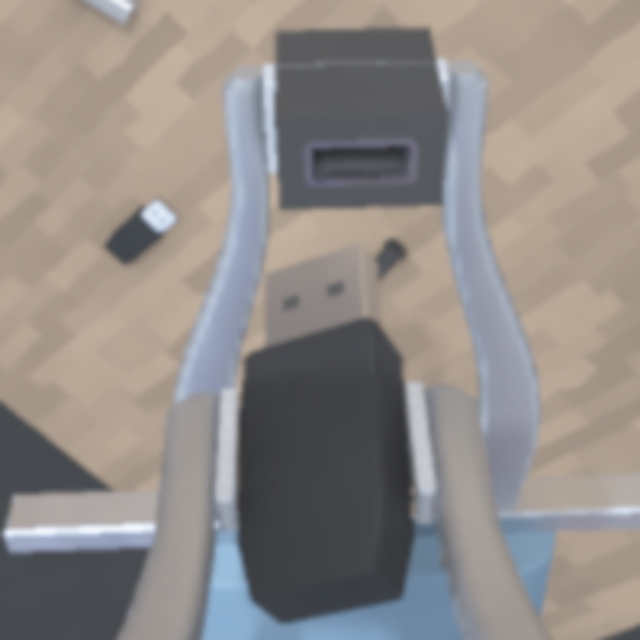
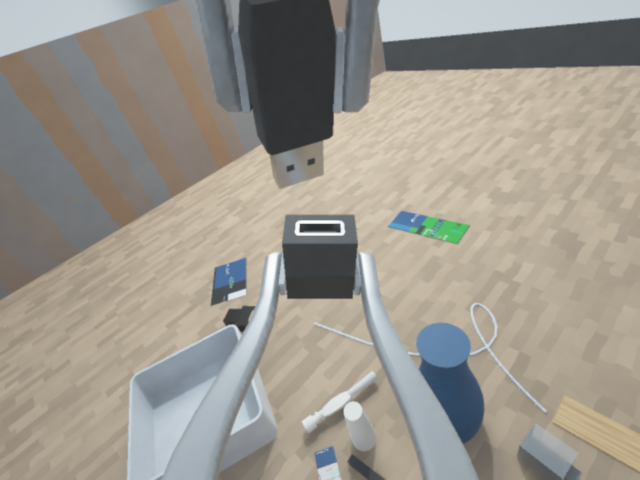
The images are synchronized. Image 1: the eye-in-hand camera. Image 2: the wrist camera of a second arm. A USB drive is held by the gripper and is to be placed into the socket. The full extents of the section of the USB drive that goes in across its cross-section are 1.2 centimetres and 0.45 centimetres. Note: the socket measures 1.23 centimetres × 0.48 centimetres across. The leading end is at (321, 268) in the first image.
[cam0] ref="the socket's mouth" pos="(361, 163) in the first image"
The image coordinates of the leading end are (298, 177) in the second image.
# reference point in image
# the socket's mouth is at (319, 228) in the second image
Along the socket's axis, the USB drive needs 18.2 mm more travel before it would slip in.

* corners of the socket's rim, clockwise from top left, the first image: (310, 147), (411, 144), (410, 178), (312, 181)
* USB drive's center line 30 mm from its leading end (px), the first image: (325, 505)
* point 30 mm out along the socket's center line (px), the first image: (374, 317)
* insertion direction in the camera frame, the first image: [-0.04, -0.65, 0.76]
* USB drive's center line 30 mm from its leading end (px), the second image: (288, 53)
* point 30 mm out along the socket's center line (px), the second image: (319, 127)
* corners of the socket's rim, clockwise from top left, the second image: (299, 223), (340, 223), (341, 233), (298, 233)
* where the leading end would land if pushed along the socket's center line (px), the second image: (301, 233)
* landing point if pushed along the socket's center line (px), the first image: (318, 180)

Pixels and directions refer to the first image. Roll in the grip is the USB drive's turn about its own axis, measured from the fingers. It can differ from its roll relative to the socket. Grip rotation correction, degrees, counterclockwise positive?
-24°

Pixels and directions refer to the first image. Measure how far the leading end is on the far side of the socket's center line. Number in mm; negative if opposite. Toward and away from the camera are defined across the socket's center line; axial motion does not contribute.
2

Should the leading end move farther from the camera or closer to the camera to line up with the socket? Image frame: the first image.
closer

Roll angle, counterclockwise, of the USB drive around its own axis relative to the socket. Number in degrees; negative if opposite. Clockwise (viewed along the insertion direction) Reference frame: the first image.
24

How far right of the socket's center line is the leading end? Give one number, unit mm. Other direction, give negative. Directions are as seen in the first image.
-5

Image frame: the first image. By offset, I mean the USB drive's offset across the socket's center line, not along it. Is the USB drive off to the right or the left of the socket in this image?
The left

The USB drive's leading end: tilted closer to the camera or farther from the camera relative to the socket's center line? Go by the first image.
closer

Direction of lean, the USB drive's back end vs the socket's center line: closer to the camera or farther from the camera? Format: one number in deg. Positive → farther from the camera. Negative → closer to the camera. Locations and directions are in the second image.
-12

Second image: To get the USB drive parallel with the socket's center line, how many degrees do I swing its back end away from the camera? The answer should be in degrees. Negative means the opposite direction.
12
